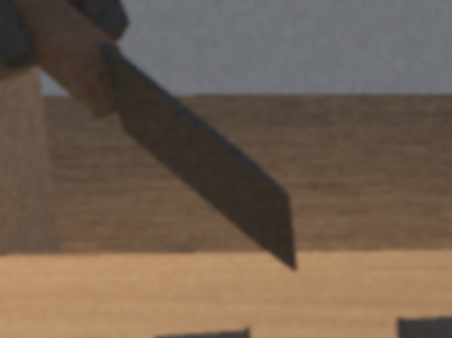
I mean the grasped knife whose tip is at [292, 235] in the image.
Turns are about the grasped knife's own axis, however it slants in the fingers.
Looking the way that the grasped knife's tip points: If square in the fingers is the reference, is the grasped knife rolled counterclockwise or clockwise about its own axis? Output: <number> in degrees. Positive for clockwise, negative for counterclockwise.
12.9
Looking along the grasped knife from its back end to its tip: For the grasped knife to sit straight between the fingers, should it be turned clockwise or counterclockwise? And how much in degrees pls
12.9 degrees counterclockwise
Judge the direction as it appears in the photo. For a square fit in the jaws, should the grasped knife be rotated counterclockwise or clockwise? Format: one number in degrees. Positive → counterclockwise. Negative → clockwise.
-12.9
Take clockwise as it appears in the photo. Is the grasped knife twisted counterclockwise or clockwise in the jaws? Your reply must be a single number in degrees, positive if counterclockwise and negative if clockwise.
12.9
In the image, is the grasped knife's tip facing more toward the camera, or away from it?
toward
